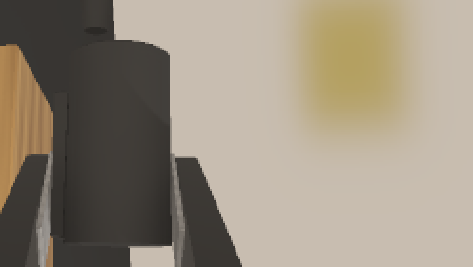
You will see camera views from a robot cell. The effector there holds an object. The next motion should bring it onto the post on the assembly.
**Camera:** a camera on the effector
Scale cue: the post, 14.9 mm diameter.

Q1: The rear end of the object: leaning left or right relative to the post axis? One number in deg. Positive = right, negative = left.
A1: 0
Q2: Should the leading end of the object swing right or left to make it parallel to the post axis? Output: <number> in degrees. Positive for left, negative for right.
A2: 0
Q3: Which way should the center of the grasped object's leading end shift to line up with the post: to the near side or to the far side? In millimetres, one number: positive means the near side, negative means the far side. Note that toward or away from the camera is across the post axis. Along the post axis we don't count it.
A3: -0.1
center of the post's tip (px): (95, 30)
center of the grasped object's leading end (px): (119, 56)
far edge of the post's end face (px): (95, 34)
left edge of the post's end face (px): (84, 30)
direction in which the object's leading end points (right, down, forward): [0.02, -0.96, 0.27]
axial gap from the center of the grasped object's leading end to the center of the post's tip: 5.3 mm
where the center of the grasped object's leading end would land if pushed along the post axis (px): (120, 31)
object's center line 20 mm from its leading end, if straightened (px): (118, 160)
